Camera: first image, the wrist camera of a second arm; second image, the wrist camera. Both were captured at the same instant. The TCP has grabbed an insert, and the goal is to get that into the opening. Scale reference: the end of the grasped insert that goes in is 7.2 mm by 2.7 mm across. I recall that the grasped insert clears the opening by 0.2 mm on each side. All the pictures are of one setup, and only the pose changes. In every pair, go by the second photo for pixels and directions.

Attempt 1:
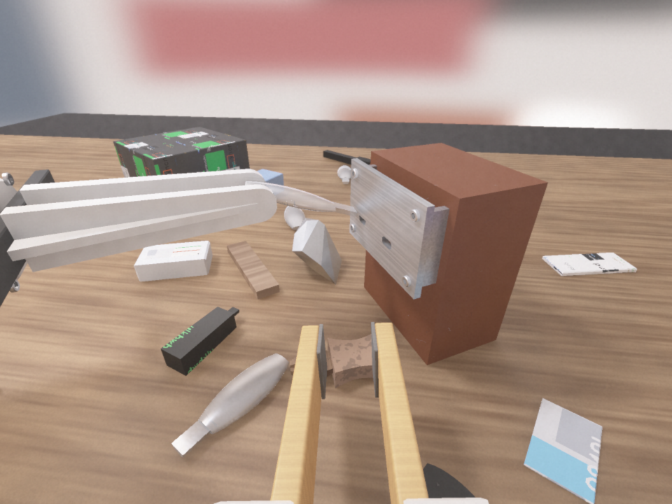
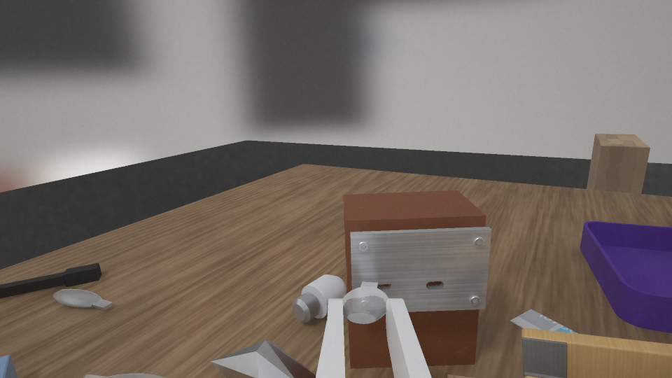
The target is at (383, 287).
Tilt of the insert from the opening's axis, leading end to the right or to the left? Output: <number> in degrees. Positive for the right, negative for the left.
4

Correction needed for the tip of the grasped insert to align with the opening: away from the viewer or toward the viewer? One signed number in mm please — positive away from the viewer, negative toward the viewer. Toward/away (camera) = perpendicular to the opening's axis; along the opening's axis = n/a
3.3

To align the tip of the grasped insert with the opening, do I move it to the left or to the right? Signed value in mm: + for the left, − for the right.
-5.8

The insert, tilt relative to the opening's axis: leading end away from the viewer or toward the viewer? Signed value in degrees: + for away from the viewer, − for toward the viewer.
21

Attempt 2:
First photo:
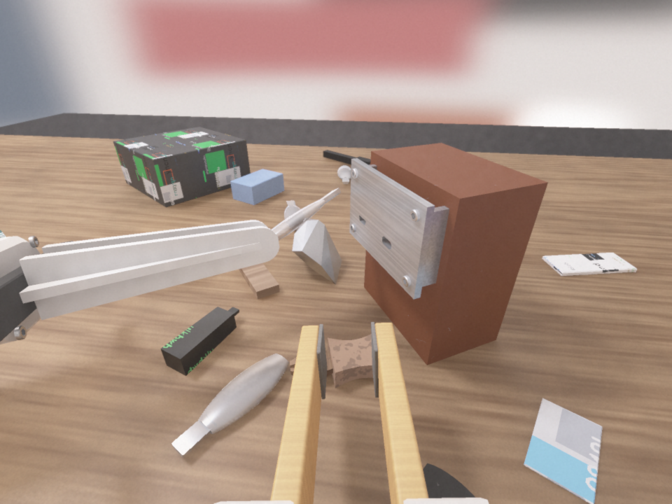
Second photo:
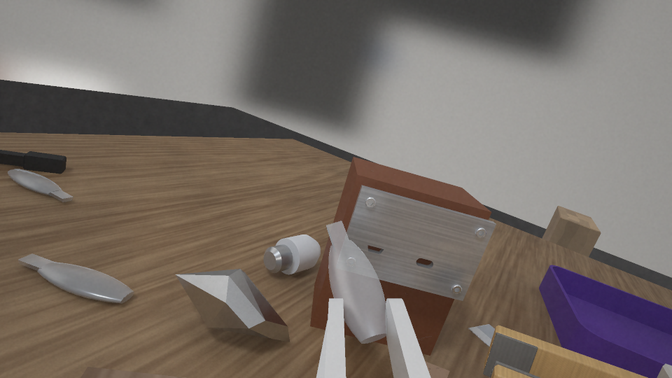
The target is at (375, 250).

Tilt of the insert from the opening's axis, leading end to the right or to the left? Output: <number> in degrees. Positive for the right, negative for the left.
-11

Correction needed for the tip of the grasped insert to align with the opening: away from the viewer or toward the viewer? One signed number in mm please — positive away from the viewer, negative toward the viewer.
16.2

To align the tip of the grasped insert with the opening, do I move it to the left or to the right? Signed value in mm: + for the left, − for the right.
-16.6

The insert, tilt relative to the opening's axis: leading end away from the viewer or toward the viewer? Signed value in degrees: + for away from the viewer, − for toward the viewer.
-23

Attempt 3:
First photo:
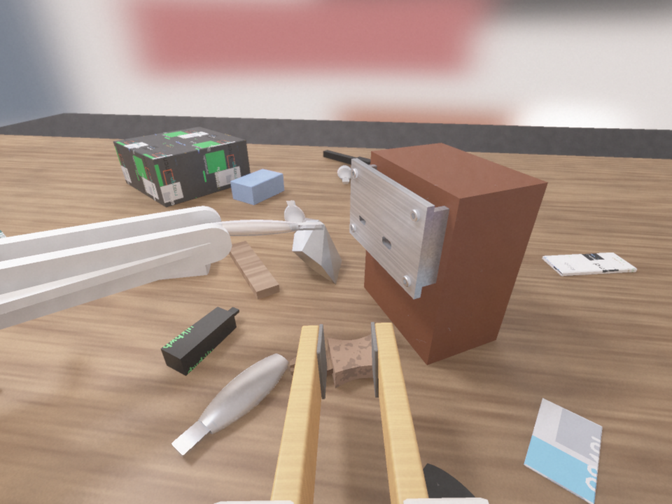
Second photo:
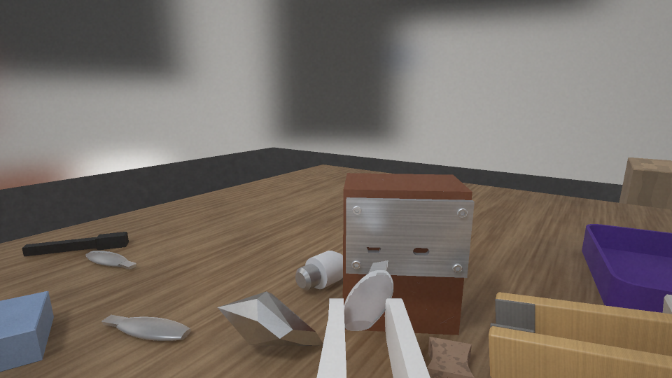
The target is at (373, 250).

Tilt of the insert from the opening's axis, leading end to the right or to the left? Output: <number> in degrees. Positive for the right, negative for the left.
10

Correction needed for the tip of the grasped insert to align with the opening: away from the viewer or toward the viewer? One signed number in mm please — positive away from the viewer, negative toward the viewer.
2.4

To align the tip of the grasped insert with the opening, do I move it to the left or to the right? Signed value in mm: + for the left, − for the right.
3.0

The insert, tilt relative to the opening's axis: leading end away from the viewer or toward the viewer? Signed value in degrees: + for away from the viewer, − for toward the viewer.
6

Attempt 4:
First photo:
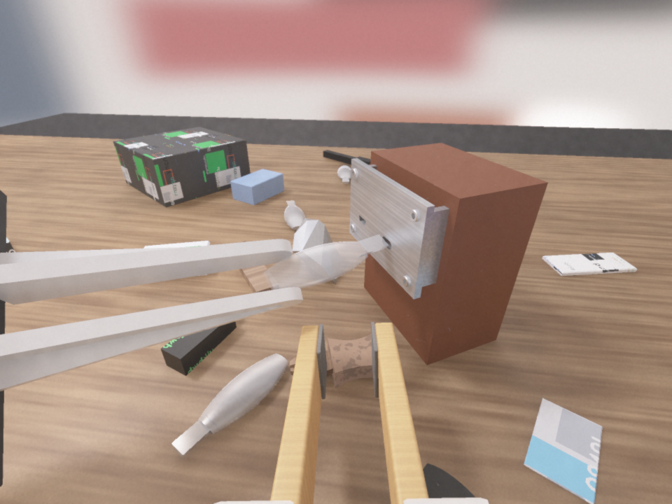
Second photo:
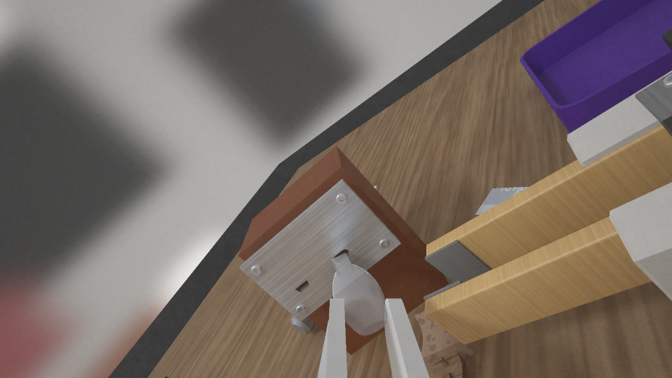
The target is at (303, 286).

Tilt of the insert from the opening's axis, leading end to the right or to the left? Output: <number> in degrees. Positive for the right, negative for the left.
-8

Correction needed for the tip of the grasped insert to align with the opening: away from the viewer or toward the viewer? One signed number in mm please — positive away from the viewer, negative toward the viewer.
15.0

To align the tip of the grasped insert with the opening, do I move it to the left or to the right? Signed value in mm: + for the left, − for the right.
17.1

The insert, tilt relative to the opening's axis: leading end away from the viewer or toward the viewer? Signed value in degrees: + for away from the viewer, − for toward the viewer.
6

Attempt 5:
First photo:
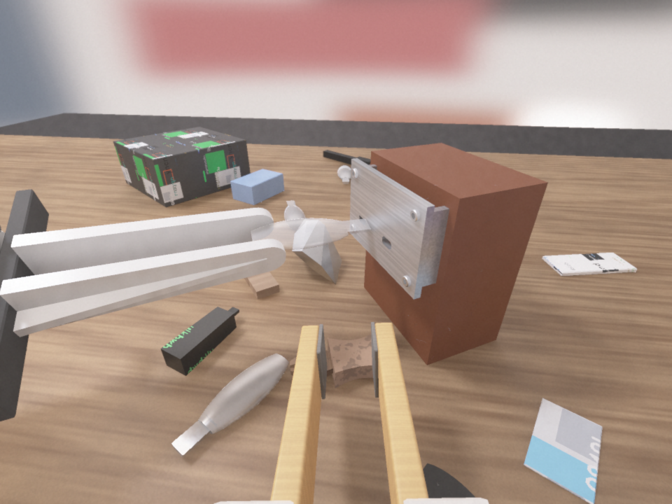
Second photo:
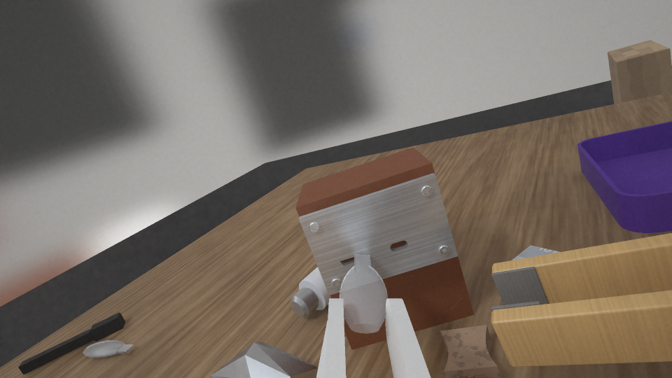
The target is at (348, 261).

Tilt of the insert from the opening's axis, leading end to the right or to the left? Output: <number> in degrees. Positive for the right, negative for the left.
3

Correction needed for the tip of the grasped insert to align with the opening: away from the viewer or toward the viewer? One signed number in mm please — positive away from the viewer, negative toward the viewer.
1.7

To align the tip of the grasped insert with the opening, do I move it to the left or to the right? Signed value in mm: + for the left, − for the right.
6.2

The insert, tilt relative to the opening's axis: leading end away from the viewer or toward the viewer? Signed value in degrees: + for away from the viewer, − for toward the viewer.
3
